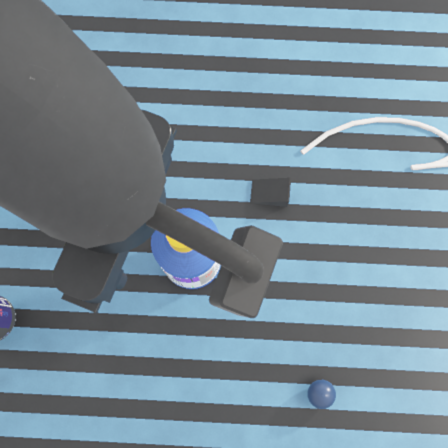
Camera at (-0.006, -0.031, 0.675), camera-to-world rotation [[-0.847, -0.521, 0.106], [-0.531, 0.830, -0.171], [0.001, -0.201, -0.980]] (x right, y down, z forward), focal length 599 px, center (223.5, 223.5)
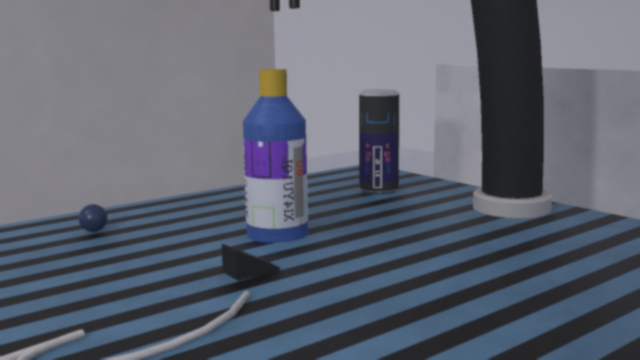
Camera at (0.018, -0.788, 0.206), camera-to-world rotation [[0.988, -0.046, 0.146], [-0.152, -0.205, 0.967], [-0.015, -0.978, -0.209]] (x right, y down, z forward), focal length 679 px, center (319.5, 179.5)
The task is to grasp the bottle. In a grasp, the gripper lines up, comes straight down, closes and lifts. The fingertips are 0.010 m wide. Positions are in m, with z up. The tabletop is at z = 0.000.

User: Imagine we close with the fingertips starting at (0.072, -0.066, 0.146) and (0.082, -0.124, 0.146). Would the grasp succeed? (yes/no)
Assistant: yes
